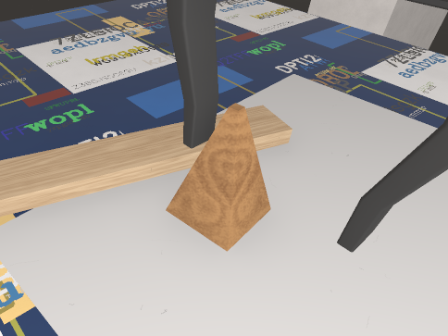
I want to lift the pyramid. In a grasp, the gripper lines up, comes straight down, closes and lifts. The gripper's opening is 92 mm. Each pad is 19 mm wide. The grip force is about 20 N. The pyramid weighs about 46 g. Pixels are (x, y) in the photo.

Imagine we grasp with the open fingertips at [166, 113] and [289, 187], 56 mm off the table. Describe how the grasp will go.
It's held firmly, and lifts cleanly.
